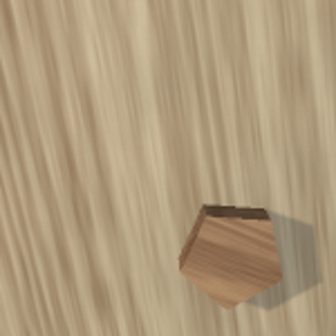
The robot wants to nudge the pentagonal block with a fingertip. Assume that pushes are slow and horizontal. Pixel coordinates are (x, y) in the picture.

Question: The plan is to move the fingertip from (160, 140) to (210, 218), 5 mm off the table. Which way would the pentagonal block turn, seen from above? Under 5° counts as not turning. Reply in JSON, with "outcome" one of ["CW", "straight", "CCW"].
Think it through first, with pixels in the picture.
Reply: In the picture, it goes mostly down.
The center of mass is at (231, 253).
The push's line passes through the center of mass.
Pushing down, through the center of mass, slides it with almost no turn.
Answer: {"outcome": "straight"}
